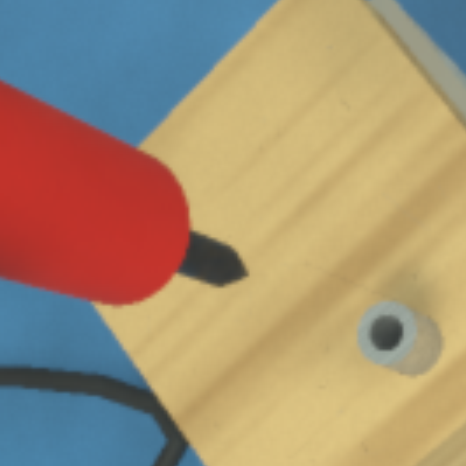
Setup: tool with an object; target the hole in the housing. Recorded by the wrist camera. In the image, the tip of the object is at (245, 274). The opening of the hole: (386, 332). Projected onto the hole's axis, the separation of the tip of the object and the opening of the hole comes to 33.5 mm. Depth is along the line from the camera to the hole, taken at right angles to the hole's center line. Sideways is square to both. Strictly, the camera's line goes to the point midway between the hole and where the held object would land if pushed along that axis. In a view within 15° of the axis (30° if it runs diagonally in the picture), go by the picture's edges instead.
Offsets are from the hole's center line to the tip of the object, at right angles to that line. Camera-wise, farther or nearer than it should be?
Farther
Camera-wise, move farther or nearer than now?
Nearer
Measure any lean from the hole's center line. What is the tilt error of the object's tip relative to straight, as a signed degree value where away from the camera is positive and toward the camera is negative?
+6°
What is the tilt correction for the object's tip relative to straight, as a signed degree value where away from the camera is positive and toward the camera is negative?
-6°
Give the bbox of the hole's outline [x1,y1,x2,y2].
[369, 314, 403, 351]
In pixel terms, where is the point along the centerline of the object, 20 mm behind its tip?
(153, 240)
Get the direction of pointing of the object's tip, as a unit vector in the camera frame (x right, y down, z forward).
[0.32, -0.07, 0.94]
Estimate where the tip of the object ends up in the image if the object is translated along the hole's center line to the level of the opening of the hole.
(375, 331)
